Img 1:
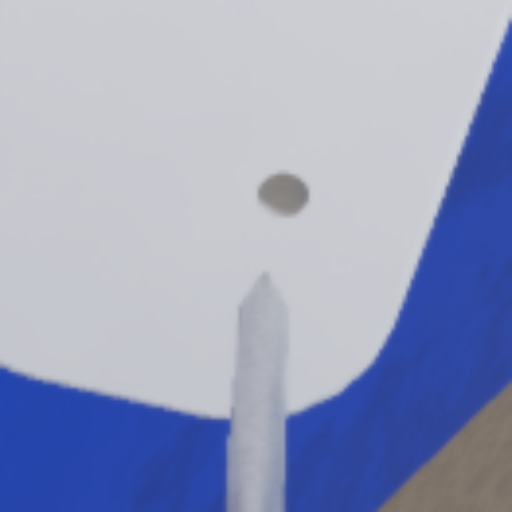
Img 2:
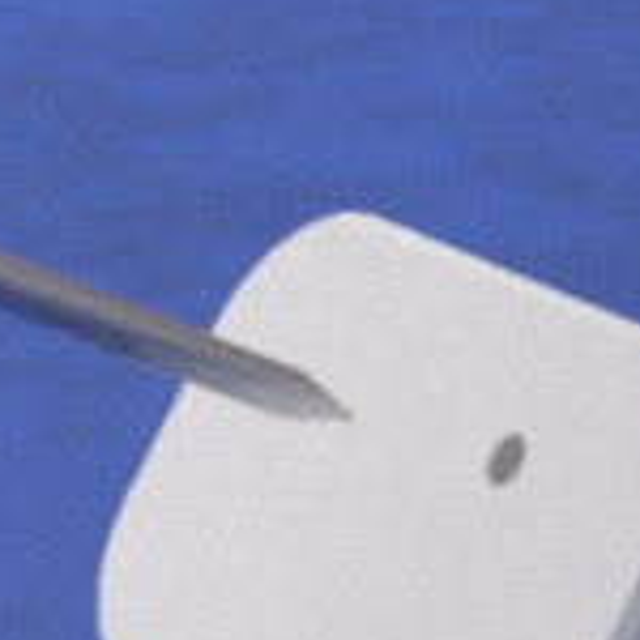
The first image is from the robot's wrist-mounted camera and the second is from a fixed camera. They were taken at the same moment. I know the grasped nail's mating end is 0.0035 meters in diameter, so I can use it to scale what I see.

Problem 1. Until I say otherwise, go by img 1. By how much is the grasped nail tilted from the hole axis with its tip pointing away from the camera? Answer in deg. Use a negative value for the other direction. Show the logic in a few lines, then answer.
If it were straight, the grasped nail would be seen about 32° from end-on
It's seen about 31° from end-on
Its back end leans 32 - 31 = 1° nearer to the camera, so its tip points further from the camera
Answer: +1
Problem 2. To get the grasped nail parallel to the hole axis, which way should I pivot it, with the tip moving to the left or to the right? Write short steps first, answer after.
Tip at (265,274)
20 mm back along its center line: (257,440)
If it were straight, that would be at (288,445)
The difference has a component of 29.6 px to the left
At about 16.09 px/mm, that's 29.6 / 16.09 = 1.8 mm
Its back end leans asin(1.8 / 20) = 5° that way, so its tip points to the right
Answer: Left
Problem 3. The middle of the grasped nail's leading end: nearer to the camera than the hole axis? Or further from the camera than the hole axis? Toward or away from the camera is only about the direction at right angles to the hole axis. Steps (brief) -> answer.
Img 1: tip at (265,274), hole at (282,195)
Img 2: tip at (352,417), hole at (506,459)
Let g be the gap along the axis, d the offset away from img 1's camera, and s the offset to the right in img 1
s ≈ -2.0 mm
In img 1 it looks 5.2 mm out along the axis: 0.51 g + 0.86 d + 0.01 s = 5.2
In img 2 it looks 10.2 mm out along the axis: 0.84 g - 0.49 d + 0.24 s = 10.2
Solving: g = 12.1 mm, d = -1.1 mm
Answer: Nearer
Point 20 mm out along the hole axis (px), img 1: (305,346)
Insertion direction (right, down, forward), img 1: [-0.02, -0.37, 0.93]
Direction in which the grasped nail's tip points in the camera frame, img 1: [0.08, -0.35, 0.93]
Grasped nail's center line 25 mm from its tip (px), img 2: (41,297)
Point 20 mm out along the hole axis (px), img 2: (279,339)
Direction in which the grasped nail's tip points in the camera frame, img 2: [0.73, 0.31, 0.61]
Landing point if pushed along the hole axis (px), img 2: (489,489)
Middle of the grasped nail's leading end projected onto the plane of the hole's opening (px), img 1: (253,186)
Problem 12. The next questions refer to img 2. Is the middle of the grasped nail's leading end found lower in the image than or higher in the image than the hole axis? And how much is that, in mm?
Lower, 2.3 mm
